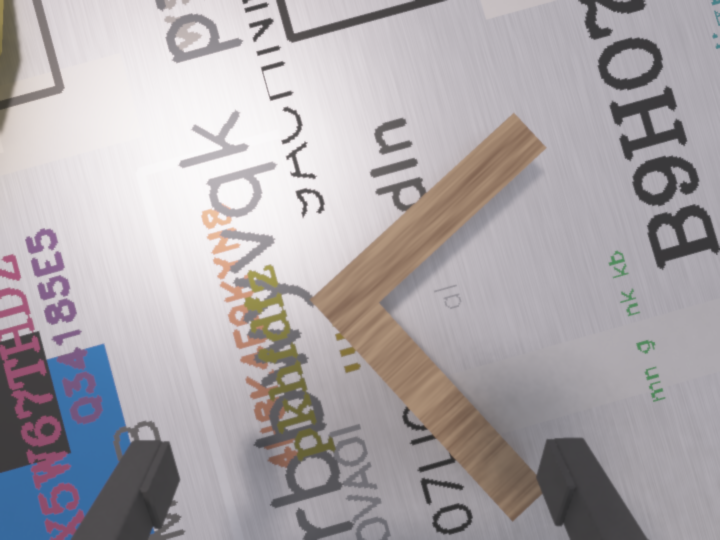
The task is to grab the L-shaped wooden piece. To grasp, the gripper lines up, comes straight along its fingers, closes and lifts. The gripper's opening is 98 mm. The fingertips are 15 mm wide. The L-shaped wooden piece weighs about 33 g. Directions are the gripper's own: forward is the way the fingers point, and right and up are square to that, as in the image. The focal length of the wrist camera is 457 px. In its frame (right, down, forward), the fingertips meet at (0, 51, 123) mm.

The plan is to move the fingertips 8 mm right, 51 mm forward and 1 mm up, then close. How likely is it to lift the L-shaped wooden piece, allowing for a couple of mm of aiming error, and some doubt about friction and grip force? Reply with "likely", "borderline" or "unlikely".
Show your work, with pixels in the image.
Open fingertips: (245, 341) and (513, 340)
Their height above the table: 8 mm
Way in: clear.
The fingers overlap it by 15 mm from their tips.
Width at the pads: 38 mm
Once gripped, the pads press on it head-on.
Weight: about 33 g
Center of mass: (432, 309)
The pads can hold that.
Answer: likely

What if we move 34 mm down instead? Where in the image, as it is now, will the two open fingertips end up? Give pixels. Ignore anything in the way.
(196, 535) and (518, 533)

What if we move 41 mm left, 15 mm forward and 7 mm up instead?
(45, 402) and (384, 400)

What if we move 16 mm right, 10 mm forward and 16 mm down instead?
(249, 466) and (569, 464)
